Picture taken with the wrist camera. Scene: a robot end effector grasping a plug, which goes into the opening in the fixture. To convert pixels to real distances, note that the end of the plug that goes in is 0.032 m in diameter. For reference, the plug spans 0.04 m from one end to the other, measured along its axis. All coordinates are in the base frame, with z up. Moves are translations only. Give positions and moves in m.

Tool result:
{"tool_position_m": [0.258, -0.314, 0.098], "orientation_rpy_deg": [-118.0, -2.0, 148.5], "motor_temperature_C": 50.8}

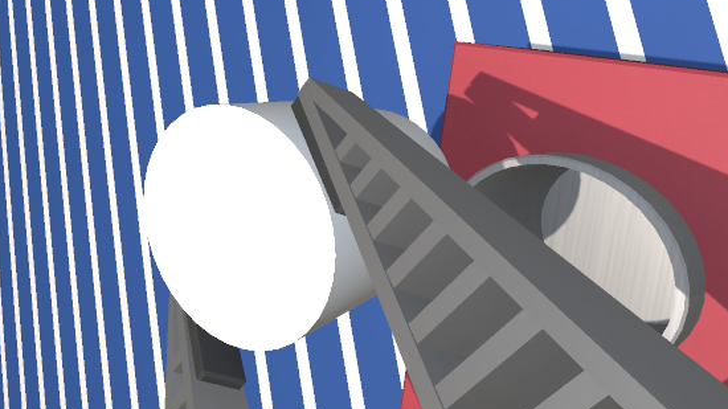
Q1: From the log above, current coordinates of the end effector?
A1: [0.258, -0.314, 0.098]
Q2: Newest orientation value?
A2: [-118.0, -2.0, 148.5]
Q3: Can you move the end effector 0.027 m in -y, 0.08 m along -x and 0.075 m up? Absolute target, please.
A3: [0.178, -0.341, 0.173]
